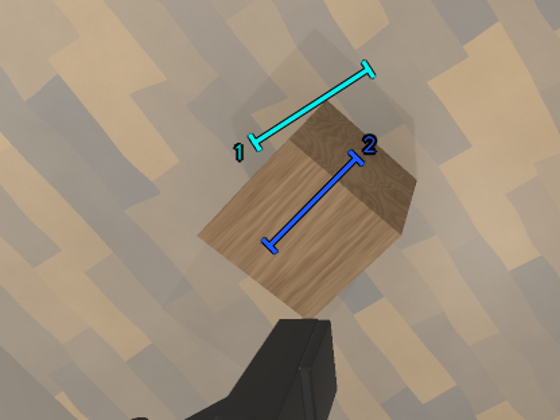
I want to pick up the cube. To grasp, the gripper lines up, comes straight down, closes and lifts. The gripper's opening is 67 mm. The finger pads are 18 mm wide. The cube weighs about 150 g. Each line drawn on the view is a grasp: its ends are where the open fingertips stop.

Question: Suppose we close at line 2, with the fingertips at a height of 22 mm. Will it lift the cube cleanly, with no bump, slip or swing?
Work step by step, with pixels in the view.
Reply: Open fingertips: (269, 245) and (356, 158)
Way in: a finger hits the cube at (322, 177).
Answer: No.
